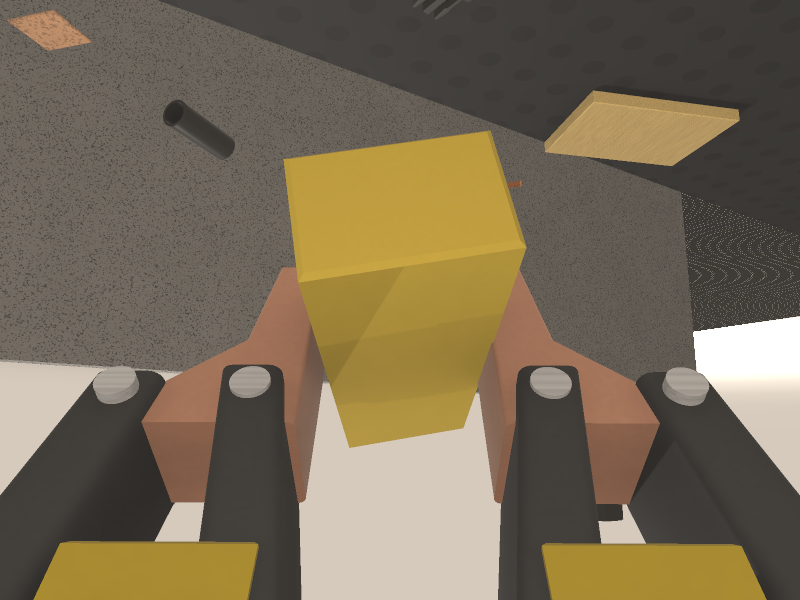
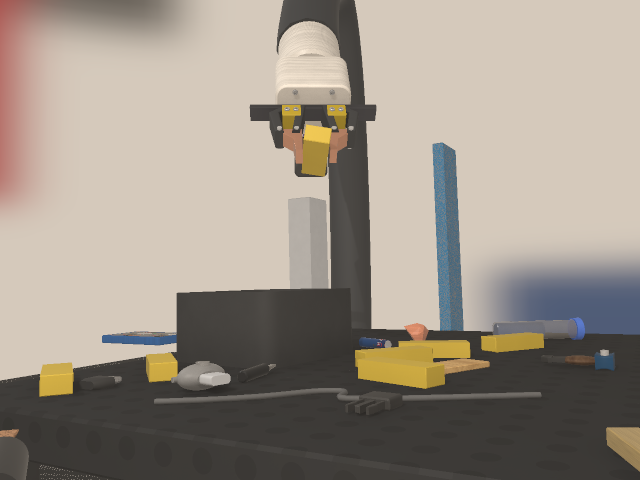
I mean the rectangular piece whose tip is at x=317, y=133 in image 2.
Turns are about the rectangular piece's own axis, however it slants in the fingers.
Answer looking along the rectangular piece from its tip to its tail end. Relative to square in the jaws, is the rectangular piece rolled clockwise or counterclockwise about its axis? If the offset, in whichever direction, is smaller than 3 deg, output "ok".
clockwise
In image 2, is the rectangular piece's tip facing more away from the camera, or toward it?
toward
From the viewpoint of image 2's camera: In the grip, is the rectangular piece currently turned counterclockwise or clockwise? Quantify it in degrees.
10 deg clockwise
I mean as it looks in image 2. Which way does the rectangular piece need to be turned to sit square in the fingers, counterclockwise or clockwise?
counterclockwise
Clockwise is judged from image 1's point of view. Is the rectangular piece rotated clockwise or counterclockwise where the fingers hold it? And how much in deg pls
10 deg counterclockwise
